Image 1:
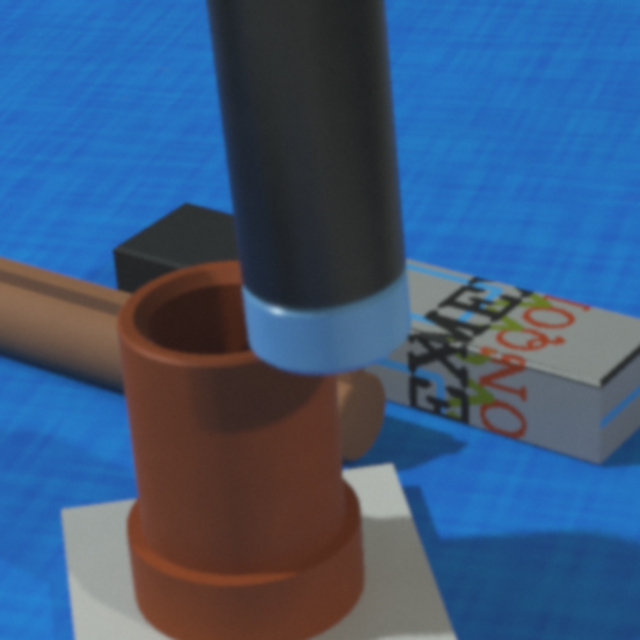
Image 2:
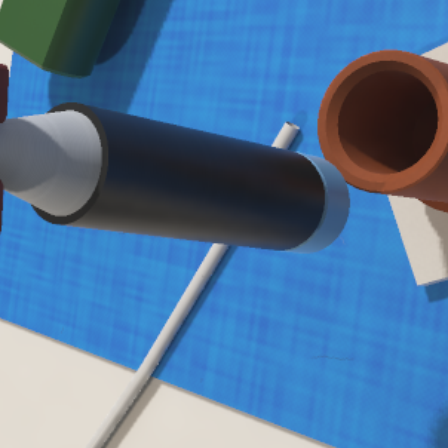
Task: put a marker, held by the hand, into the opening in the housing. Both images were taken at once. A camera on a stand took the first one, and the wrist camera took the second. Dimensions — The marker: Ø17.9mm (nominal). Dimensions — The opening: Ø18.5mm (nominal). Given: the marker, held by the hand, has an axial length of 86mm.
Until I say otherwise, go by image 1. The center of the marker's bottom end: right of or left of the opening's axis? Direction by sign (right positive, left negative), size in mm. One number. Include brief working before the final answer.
Leading end at [330, 338], opening at [223, 309]
Gap along the axis ≈ 3.4 mm
Pushed straight in, it lands at [332, 365]
Its miss has a component of 103.8 px right
Scale that way ≈ 8.77 px/mm
Offset = 103.8 / 8.77 = 11.8 mm
So: +11.8
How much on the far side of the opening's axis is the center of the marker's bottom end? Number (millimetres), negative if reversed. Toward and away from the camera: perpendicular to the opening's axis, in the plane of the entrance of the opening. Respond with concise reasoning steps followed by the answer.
Image 1: leading end at [330, 338], opening at [223, 309]
Image 2: leading end at [307, 204], opening at [381, 121]
Let g be the gap along the axis, d the offset away from image 1's camera, and s the offset to the right in image 1
s ≈ 11.8 mm
In image 1 it looks -4.3 mm out along the axis: 0.88 g + 0.47 d - 0.01 s = -4.3
In image 2 it looks 8.5 mm out along the axis: 0.5 g - 0.76 d - 0.41 s = 8.5
Solving: g = 3.4 mm, d = -15.3 mm
So: -15.3
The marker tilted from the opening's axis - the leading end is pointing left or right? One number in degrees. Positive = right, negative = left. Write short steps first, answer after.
Leading end at [330, 338]
30 mm back along its center line: [303, 82]
If it were straight, that would be at [314, 82]
The difference has a component of 10.6 px left
At about 9.79 px/mm, that's 10.6 / 9.79 = 1.1 mm
Its rear end leans asin(1.1 / 30) = 2° that way, so its leading end points right
So: +2
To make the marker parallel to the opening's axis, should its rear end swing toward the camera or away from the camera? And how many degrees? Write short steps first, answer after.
If it were straight, the marker would be seen about 61° from end-on
It's seen about 61° from end-on
Its rear end leans 61 - 61 = 0°
So: 0°
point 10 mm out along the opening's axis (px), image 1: [216, 232]
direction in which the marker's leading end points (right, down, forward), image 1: [0.15, 0.83, 0.53]
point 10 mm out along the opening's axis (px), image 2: [349, 114]
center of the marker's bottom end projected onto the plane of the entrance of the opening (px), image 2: [318, 205]
